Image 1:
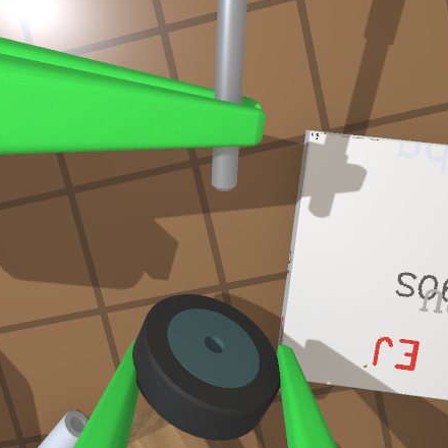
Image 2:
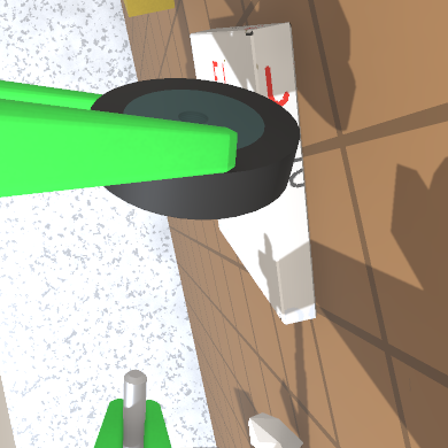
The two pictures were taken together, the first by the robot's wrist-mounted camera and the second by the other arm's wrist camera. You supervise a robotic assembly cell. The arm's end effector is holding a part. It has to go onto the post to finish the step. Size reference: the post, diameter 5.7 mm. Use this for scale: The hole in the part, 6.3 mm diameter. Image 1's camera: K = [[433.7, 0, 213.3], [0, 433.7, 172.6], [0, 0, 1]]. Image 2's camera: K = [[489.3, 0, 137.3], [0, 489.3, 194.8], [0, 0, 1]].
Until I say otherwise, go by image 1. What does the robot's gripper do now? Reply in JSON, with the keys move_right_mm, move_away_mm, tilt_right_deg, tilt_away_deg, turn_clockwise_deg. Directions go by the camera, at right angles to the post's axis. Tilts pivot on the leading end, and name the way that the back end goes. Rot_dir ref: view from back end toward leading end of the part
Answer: {"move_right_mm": 0.6, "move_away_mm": -10.0, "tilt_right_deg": 20, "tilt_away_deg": 0, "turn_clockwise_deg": 0}
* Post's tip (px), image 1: (223, 188)
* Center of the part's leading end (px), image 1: (214, 344)
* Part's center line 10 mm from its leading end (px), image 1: (201, 368)
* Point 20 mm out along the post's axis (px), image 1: (220, 264)
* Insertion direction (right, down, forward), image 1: [0.03, -0.93, -0.36]
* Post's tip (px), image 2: (135, 373)
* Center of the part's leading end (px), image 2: (187, 161)
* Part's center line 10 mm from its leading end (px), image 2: (192, 120)
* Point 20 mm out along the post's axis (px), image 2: (137, 299)
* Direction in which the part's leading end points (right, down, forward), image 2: [-0.04, 0.82, 0.57]
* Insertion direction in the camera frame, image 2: [-0.03, 0.97, 0.25]
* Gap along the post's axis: 53.4 mm
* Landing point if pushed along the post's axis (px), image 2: (176, 375)
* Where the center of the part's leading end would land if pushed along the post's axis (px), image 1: (221, 172)
